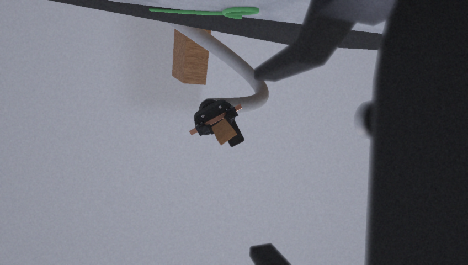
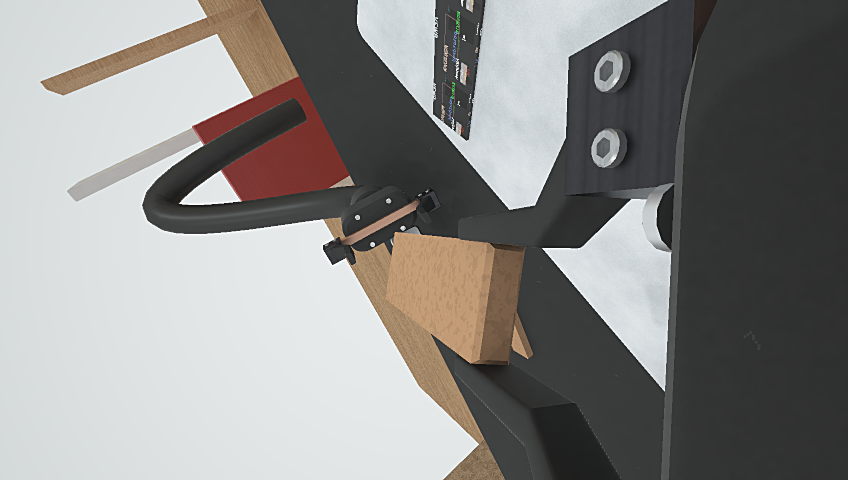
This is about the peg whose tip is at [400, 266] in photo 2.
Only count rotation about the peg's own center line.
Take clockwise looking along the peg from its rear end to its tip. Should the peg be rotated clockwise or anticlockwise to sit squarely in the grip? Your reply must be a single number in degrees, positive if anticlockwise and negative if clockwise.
+7

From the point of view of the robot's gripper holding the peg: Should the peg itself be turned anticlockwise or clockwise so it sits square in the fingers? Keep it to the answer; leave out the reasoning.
anticlockwise

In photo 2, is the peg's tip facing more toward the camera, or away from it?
away

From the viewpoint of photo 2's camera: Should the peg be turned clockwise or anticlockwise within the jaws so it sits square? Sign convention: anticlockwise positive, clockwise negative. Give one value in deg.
+7
